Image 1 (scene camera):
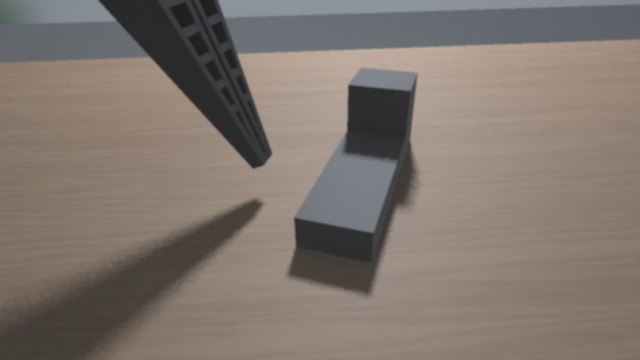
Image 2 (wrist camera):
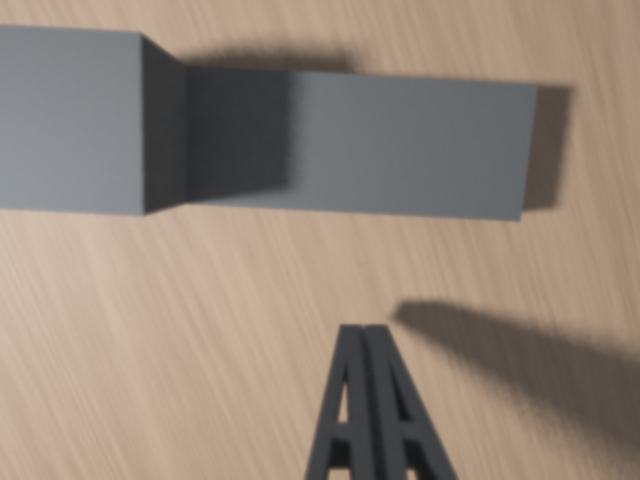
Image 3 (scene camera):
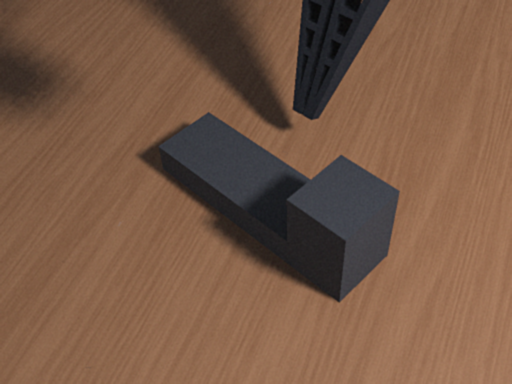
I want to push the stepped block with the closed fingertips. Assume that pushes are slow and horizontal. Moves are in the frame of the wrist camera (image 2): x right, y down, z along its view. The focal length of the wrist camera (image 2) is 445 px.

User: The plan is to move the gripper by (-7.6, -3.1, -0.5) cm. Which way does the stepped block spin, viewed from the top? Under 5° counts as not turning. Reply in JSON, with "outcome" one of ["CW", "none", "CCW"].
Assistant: {"outcome": "none"}

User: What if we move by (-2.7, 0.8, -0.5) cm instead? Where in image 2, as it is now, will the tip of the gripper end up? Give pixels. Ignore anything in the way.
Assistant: (246, 371)

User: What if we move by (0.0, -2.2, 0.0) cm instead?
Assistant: (362, 238)

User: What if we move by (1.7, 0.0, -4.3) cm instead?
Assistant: (513, 397)

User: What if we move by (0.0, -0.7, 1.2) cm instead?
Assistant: (358, 295)

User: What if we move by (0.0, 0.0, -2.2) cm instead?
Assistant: (373, 357)
